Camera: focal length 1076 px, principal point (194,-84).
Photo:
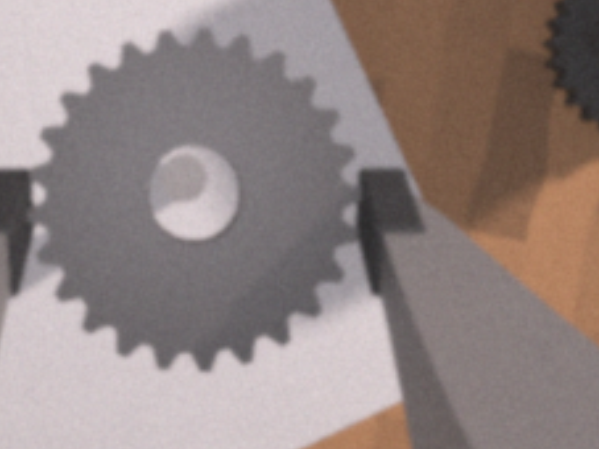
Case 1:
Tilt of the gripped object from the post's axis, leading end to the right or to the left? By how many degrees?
0 degrees
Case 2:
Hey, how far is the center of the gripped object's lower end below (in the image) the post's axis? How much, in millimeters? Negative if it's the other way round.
0.5
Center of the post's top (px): (183,178)
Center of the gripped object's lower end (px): (193,192)
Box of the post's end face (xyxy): [160, 153, 207, 202]
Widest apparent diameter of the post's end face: 48 px
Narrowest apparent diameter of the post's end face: 47 px
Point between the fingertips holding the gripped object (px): (194,199)
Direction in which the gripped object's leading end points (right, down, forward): [-0.02, 0.22, 0.98]
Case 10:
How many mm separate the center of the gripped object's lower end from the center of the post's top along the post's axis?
Hard to tell when looking along the axis: about 66 to 91 mm. A side view would help.
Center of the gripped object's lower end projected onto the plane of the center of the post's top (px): (188,180)
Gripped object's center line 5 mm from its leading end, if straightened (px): (194,193)
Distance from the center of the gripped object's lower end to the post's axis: 1.2 mm
